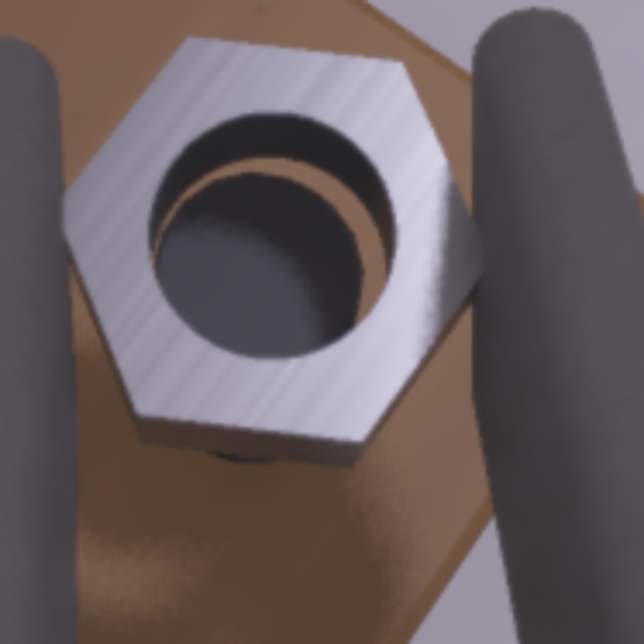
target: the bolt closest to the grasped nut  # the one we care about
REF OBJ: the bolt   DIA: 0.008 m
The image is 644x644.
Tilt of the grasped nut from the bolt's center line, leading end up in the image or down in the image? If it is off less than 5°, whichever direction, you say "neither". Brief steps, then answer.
Leading end at [268, 274]
10 mm back along its center line: [274, 212]
If it were straight, that would be at [274, 212]
The difference has a component of 0.0 px up in the image
At about 30.49 px/mm, that's 0.0 / 30.49 = 0.0 mm
Its upper end leans asin(0.0 / 10) = 0° that way
Final answer: neither

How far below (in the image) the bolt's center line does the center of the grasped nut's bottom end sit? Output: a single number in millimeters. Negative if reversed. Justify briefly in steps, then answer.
Leading end at [268, 274], bolt at [257, 275]
Gap along the axis ≈ 3.1 mm
Pushed straight on, it lands at [267, 291]
Its miss has a component of 15.7 px down in the image
Scale that way ≈ 27.44 px/mm
Offset = 15.7 / 27.44 = 0.6 mm
Final answer: 0.6
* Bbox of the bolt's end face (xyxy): [153, 172, 361, 381]
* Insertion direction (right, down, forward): [-0.03, 0.40, 0.91]
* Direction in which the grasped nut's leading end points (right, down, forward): [-0.03, 0.40, 0.91]
